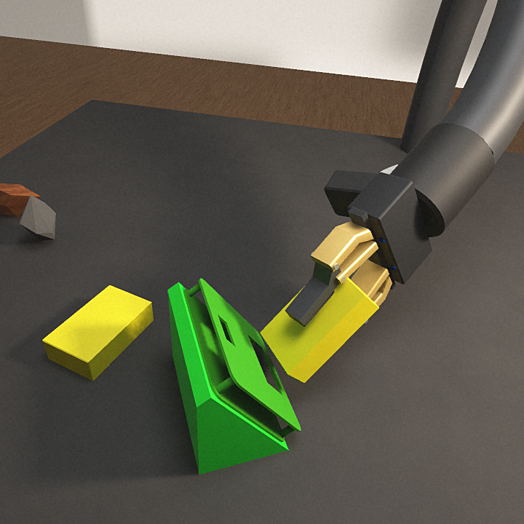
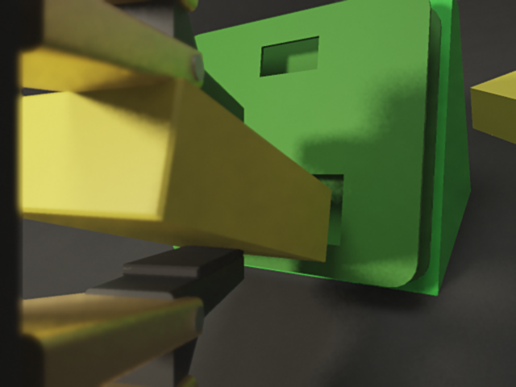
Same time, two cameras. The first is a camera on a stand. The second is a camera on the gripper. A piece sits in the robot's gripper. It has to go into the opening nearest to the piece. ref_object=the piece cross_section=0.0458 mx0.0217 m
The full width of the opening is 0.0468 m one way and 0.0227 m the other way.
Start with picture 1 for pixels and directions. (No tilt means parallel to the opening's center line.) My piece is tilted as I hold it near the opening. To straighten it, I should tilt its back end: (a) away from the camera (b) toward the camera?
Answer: a
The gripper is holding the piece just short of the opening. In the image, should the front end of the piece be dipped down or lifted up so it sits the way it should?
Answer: up
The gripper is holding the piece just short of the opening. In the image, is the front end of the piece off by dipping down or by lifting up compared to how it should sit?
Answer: down
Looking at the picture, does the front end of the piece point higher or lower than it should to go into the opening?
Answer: lower
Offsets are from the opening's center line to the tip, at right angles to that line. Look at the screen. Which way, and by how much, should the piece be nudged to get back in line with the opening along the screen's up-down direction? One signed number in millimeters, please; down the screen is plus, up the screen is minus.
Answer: -2.7 mm
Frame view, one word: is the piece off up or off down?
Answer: down
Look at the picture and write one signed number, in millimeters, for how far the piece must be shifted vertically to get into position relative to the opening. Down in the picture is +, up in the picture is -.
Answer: -2.7 mm
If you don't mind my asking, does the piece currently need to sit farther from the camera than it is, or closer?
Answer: closer
